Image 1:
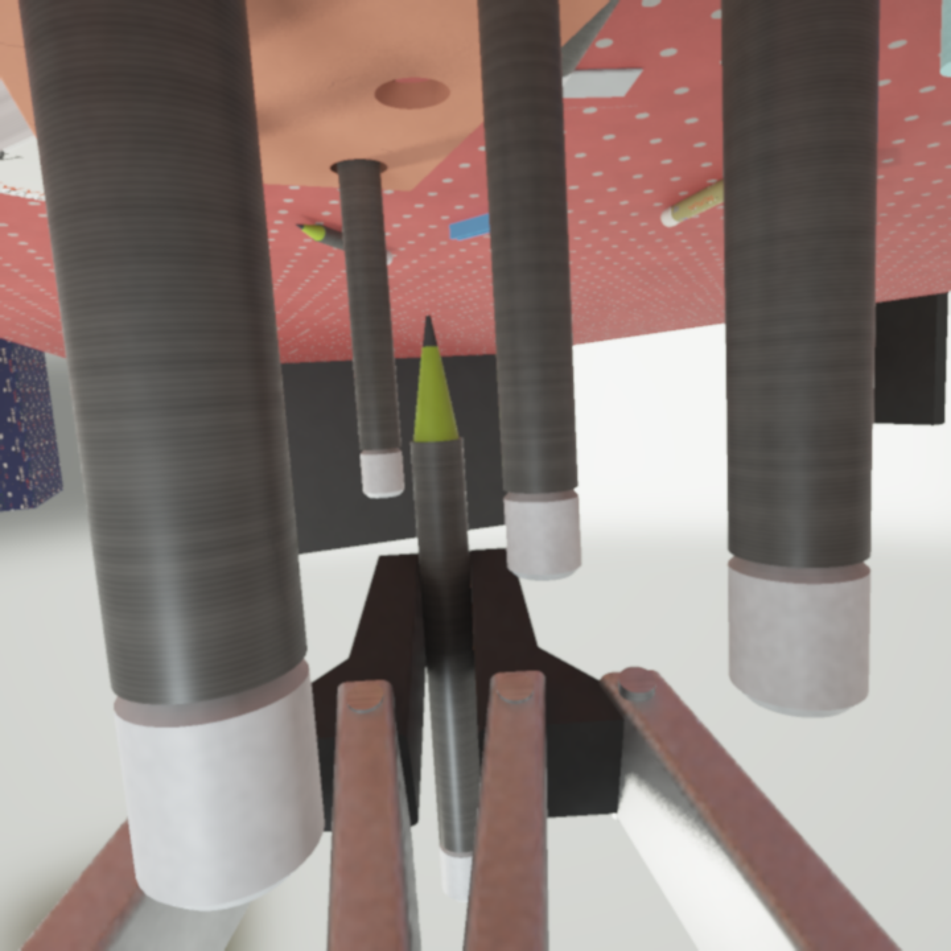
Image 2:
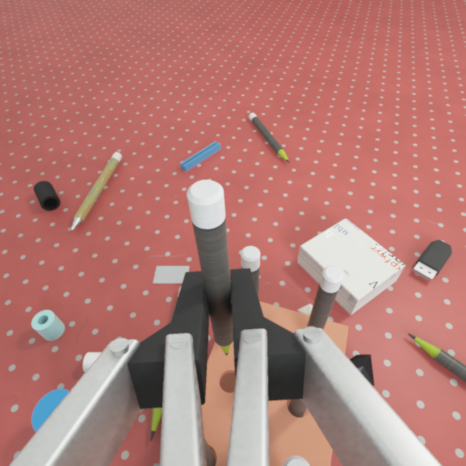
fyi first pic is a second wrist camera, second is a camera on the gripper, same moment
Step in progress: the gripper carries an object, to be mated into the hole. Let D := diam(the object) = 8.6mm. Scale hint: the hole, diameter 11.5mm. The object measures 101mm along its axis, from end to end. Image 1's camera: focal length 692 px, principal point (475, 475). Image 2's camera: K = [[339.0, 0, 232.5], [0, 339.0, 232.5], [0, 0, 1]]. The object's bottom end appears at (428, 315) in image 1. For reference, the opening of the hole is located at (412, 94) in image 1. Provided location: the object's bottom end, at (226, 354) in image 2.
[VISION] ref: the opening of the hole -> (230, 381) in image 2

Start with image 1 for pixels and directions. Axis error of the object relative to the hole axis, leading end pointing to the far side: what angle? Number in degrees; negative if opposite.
0.0

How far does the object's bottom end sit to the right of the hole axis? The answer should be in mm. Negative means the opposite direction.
0
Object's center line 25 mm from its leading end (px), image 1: (438, 470)
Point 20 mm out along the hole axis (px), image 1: (421, 230)
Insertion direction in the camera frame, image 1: [-0.06, -0.99, -0.13]
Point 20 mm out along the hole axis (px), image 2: (228, 367)
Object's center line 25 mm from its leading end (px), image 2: (223, 330)
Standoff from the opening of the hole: 33 mm
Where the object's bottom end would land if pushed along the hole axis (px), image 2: (229, 378)
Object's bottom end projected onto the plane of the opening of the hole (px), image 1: (413, 98)

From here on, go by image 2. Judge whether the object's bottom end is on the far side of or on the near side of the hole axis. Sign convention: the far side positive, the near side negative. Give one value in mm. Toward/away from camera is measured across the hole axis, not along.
1

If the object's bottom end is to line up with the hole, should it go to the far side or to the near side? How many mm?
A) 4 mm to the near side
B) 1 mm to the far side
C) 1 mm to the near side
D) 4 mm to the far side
C
